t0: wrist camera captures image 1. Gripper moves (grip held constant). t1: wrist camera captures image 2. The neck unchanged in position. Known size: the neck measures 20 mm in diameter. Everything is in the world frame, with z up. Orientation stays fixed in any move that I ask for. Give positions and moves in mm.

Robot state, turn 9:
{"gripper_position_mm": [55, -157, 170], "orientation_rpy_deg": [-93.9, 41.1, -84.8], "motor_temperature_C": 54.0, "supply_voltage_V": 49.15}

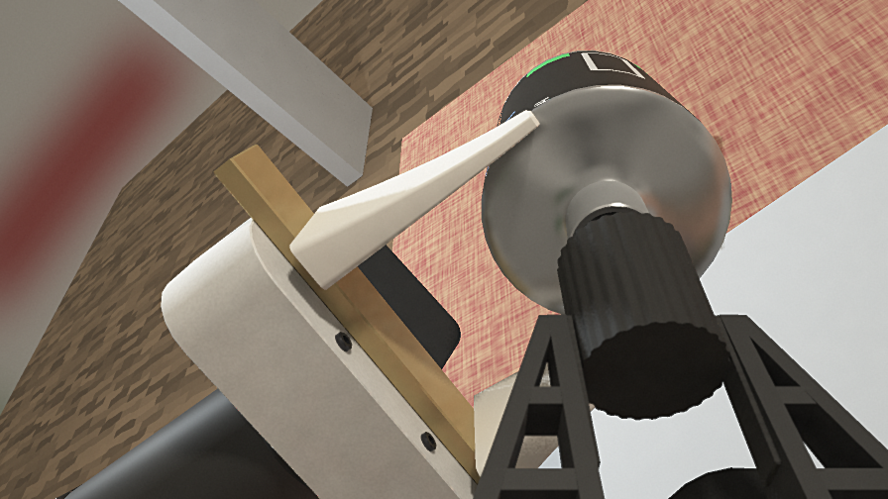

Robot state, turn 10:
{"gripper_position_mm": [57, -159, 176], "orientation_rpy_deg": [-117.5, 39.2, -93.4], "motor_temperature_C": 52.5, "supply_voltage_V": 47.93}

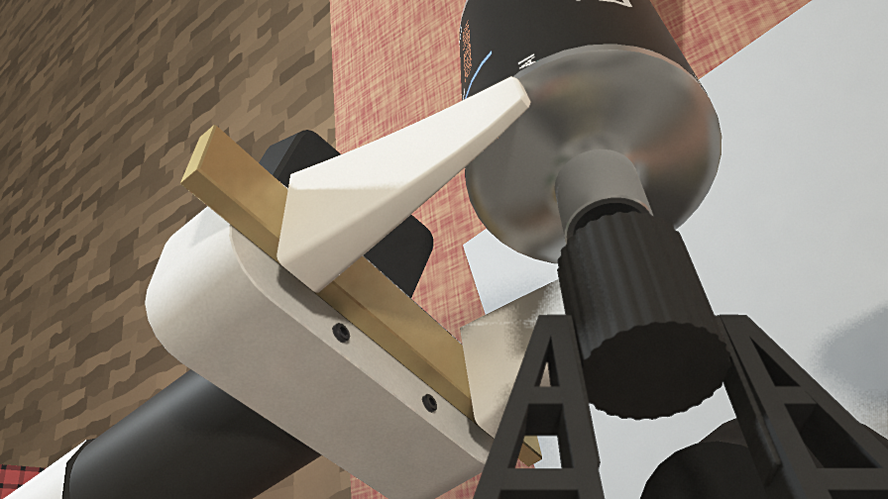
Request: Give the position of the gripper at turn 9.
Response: [55, -157, 170]
